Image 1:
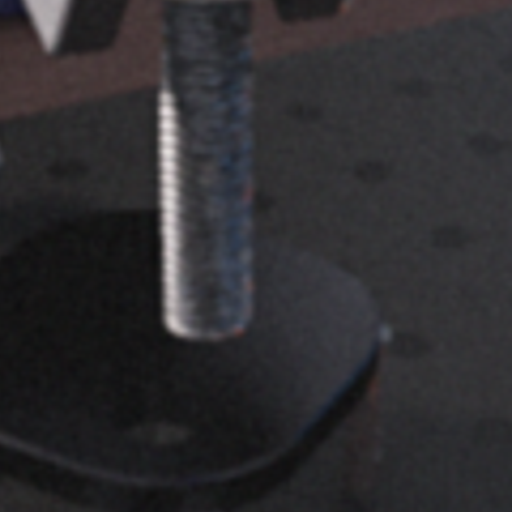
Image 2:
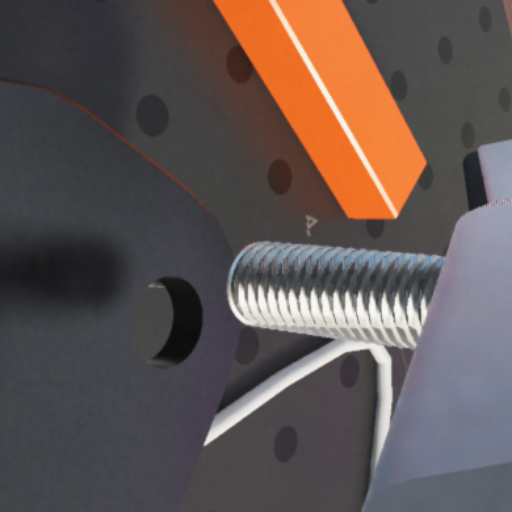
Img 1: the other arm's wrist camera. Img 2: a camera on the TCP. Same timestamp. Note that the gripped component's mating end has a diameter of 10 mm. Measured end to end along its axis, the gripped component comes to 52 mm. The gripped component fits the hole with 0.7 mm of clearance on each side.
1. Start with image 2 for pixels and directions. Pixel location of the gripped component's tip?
(255, 283)

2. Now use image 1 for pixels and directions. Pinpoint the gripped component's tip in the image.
(208, 318)

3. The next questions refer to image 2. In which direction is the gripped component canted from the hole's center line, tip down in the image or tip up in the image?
up

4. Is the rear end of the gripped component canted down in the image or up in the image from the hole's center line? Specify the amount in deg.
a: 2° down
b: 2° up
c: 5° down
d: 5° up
a

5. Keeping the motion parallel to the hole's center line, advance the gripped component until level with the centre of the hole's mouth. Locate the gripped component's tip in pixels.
(172, 278)

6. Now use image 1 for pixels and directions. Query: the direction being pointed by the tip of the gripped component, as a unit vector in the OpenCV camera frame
[0.01, 0.81, 0.59]

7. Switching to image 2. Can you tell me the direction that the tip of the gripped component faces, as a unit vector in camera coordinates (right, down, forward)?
[-0.80, -0.02, 0.60]

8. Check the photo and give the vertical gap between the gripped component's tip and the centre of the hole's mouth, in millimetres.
14.0

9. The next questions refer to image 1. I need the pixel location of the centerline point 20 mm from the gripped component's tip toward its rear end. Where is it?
(207, 162)

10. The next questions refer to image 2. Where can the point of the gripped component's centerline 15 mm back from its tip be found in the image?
(353, 294)

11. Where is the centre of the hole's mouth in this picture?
(169, 321)

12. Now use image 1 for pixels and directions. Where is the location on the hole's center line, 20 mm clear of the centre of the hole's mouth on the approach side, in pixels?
(161, 271)

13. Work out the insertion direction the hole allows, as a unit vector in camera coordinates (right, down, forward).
[-0.02, 0.78, 0.63]

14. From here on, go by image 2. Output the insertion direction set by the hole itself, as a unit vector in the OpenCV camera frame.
[-0.83, 0.01, 0.56]

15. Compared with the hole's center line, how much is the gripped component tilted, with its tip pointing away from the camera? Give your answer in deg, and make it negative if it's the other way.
3

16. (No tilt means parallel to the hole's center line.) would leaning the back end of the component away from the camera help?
yes

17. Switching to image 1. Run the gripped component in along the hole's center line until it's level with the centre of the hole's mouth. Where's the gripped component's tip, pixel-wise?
(204, 417)

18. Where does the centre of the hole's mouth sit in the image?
(159, 413)
